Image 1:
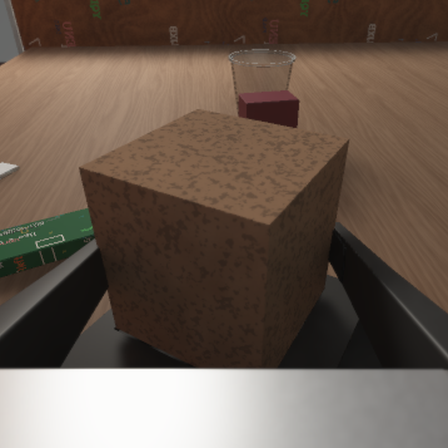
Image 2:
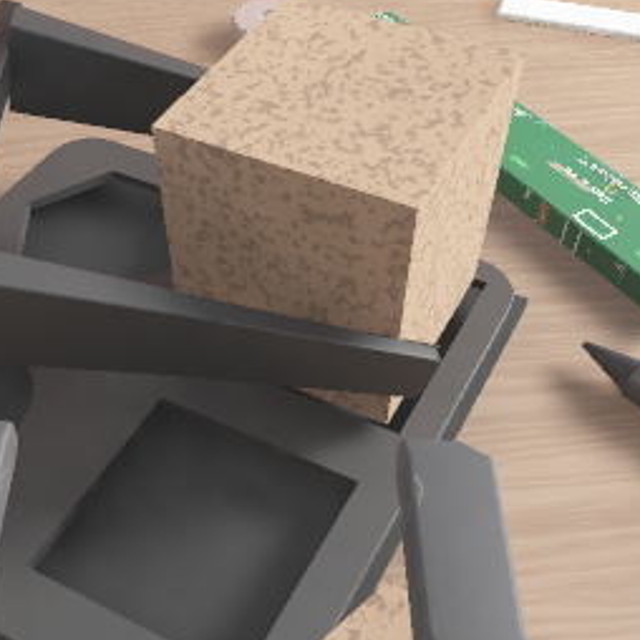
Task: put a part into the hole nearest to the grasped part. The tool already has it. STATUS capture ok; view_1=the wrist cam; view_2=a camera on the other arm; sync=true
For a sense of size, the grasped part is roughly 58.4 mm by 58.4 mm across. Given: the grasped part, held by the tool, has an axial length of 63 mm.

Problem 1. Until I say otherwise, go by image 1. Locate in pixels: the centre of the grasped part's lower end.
(226, 307)

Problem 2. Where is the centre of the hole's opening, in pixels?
(225, 307)

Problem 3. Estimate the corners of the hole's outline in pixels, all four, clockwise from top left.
(113, 328), (203, 245), (325, 287), (258, 399)

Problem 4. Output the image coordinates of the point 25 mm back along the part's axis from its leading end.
(225, 255)

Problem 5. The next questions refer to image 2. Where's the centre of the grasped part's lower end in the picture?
(332, 310)

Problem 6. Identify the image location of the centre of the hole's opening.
(341, 315)

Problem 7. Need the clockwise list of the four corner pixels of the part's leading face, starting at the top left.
(287, 216), (474, 277), (386, 424), (183, 344)

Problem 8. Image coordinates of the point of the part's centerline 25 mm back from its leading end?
(336, 236)

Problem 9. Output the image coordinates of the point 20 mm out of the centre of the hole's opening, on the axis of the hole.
(345, 258)

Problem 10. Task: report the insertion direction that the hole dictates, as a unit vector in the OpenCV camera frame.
[0.03, 0.57, 0.82]

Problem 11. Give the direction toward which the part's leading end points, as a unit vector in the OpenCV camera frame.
[0.03, 0.57, 0.82]

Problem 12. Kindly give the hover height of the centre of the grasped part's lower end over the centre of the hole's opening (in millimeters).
2.5

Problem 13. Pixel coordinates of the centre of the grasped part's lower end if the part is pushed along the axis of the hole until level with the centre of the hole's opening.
(332, 317)

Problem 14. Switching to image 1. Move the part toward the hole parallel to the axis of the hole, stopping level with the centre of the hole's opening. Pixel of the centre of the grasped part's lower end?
(226, 311)

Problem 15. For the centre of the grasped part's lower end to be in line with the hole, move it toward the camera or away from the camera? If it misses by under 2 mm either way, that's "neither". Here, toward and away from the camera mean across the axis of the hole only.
away

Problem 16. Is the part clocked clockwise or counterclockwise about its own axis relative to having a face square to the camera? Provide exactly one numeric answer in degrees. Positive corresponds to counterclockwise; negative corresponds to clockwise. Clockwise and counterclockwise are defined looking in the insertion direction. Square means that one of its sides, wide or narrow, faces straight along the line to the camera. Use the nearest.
-31.3

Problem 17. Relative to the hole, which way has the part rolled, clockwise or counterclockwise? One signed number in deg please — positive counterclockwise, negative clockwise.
0.0

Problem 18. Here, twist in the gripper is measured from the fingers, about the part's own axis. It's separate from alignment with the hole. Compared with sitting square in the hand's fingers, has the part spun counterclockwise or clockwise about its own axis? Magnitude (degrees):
29.3° clockwise
